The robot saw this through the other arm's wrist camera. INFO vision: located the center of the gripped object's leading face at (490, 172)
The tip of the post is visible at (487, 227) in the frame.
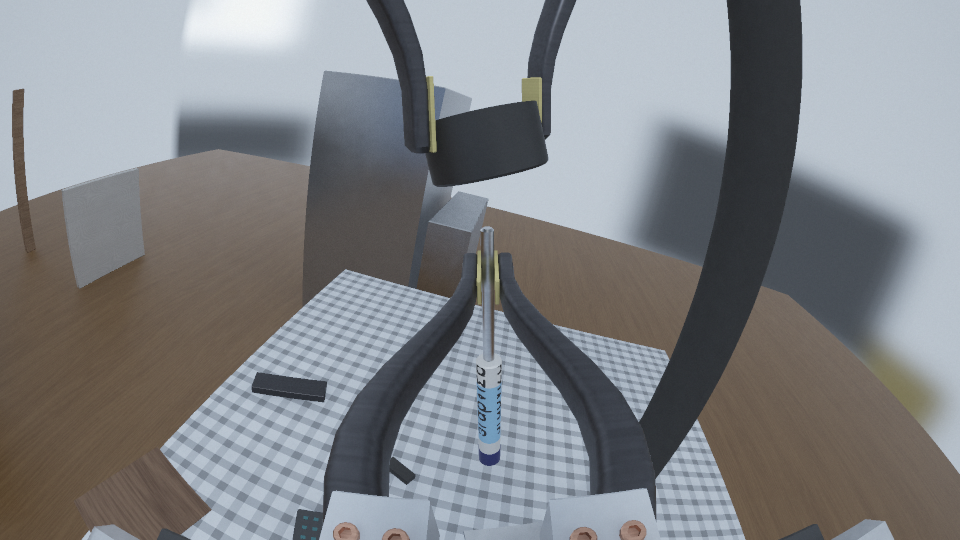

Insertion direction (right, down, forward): [0.02, 0.91, 0.42]
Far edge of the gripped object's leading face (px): (491, 167)
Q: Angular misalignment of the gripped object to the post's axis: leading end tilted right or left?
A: Right
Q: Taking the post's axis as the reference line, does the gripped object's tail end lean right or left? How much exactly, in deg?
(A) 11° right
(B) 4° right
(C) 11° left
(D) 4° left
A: C
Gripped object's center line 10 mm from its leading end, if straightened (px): (490, 142)
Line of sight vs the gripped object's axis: 84°
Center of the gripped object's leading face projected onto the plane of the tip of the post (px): (491, 226)
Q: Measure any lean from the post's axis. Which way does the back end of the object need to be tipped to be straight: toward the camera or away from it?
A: The back end needs to be tipped toward the camera.
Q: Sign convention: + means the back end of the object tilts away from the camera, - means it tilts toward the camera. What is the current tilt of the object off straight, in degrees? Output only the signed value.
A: +6
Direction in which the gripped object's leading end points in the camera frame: [0.22, 0.92, 0.31]
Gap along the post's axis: 18 mm
